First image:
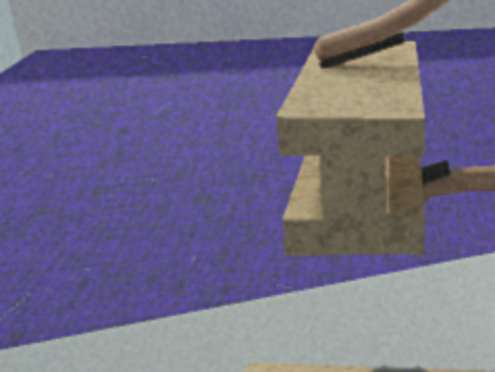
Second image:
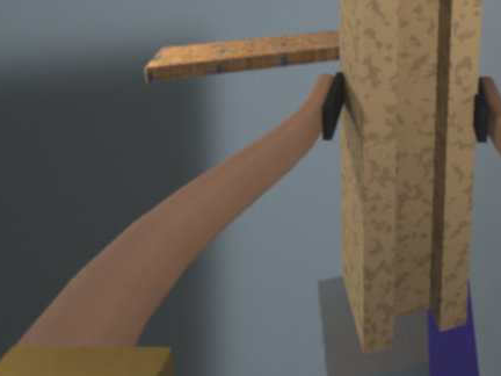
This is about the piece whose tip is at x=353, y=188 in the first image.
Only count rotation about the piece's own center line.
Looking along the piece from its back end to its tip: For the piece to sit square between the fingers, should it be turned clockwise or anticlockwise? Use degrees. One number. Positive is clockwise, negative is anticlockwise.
19
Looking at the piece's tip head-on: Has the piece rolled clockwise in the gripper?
Yes
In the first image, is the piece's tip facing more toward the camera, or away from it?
Toward
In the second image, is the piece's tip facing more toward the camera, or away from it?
Away
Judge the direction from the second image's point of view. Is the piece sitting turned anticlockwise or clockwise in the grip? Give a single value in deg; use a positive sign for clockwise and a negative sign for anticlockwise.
-19
